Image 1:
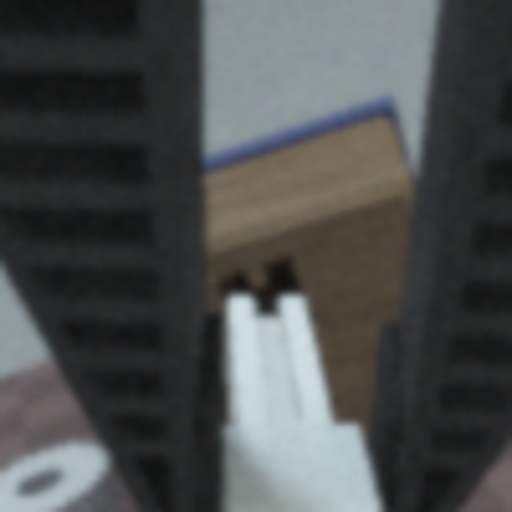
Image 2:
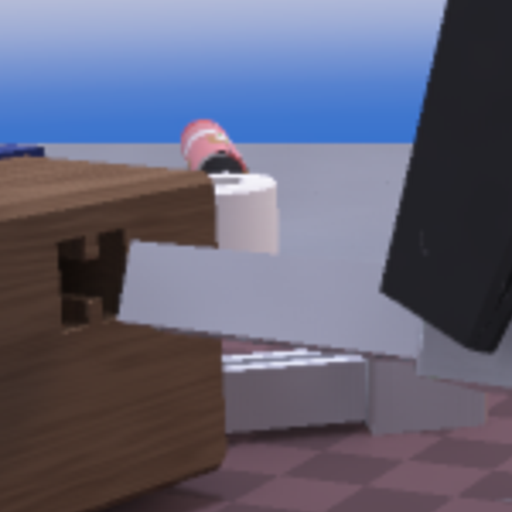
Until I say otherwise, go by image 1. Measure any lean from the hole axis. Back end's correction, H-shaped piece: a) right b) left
b
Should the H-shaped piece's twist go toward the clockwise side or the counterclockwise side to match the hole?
counterclockwise
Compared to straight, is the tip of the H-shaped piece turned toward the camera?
No
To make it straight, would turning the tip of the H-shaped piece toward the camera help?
Yes
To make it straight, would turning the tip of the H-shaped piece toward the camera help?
Yes
